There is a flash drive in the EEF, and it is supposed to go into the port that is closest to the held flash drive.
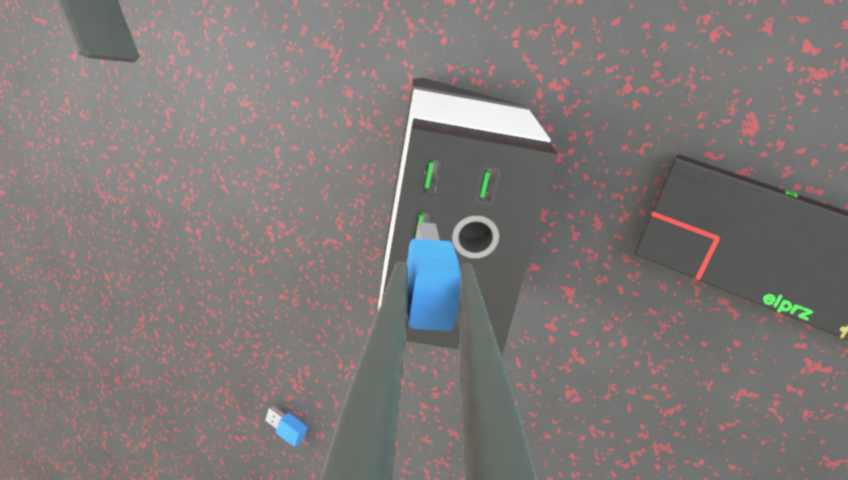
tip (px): [423, 243]
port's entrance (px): [431, 176]
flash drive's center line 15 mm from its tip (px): [429, 271]
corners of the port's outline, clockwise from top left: [427, 158], [441, 161], [435, 193], [421, 191]
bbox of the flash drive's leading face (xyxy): [412, 221, 435, 265]
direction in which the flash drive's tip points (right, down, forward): [-0.08, -0.42, 0.90]
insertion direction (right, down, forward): [0.00, -0.41, 0.91]
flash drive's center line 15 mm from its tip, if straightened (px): [423, 270]
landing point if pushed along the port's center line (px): [424, 164]
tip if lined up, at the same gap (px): [434, 260]

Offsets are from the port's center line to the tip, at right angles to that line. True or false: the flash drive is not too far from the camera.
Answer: True

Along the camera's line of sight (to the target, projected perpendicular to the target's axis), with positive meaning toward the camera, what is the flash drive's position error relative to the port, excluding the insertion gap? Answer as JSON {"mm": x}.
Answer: {"mm": 4.7}

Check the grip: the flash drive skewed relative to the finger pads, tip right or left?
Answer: left

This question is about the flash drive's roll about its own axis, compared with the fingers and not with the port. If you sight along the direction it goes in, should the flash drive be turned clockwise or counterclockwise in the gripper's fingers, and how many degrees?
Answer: Counterclockwise, 7 degrees

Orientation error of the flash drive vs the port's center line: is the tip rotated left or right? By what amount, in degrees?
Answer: 5 degrees left

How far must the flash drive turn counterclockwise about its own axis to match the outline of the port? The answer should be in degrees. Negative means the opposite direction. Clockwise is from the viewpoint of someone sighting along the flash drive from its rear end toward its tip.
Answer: -2

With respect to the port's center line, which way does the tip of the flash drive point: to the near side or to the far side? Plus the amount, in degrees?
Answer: 1 degree to the near side

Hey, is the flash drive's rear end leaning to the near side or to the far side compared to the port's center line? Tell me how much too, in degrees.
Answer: 1 degree to the far side
